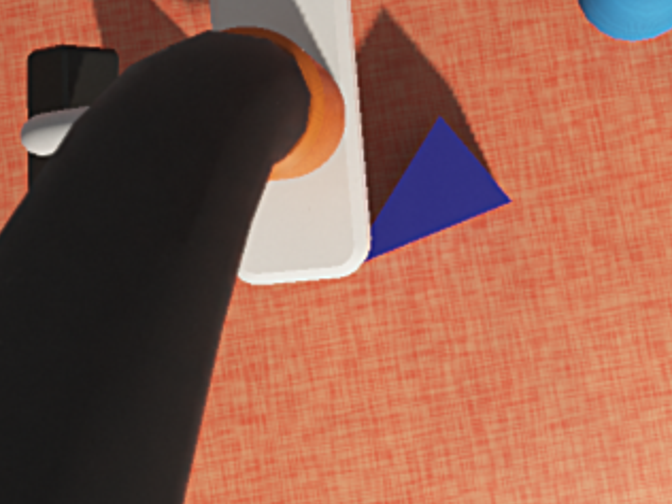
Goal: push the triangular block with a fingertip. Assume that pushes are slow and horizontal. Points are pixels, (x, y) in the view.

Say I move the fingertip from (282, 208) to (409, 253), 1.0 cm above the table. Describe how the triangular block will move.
It slides, and turns counterclockwise by about 40° (seen from above).
